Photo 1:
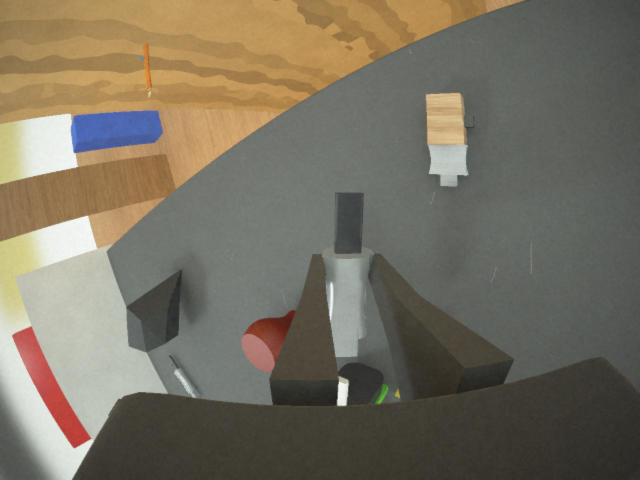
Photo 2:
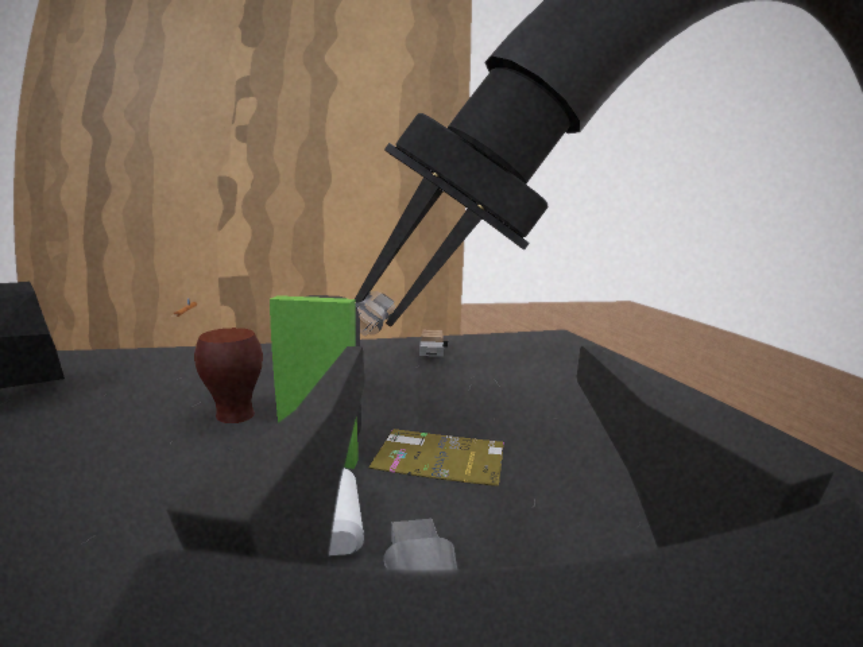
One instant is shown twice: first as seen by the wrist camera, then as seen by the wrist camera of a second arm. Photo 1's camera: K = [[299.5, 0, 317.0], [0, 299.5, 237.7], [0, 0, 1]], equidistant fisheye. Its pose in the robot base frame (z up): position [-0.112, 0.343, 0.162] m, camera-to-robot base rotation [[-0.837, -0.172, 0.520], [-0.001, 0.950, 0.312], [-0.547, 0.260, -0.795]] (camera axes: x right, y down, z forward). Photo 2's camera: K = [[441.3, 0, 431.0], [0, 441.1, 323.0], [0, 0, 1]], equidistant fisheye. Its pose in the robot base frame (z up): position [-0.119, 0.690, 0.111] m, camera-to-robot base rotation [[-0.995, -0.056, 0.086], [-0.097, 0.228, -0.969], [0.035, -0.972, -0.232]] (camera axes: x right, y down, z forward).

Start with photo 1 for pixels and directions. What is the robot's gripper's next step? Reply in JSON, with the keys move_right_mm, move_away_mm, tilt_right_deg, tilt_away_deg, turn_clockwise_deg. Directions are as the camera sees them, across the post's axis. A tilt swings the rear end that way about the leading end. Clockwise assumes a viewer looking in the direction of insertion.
{"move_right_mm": -0.1, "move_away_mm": 0.0, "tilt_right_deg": 0, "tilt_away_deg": 0, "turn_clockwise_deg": 34}

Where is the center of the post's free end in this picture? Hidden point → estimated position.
[341, 379]

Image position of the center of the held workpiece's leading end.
[343, 351]

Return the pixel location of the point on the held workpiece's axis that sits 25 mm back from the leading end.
[345, 312]

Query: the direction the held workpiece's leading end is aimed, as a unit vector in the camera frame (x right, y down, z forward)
[0.00, 0.95, 0.31]

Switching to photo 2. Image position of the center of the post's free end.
[349, 333]

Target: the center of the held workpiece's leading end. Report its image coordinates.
[359, 323]

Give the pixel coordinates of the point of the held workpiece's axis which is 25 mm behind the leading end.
[369, 314]

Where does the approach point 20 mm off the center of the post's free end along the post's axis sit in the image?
[358, 324]

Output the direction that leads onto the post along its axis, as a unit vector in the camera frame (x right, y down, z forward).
[-0.10, 0.23, -0.97]

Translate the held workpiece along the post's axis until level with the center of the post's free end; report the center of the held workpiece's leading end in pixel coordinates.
[349, 333]

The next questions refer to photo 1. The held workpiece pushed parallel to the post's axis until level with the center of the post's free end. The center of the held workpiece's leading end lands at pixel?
[341, 379]
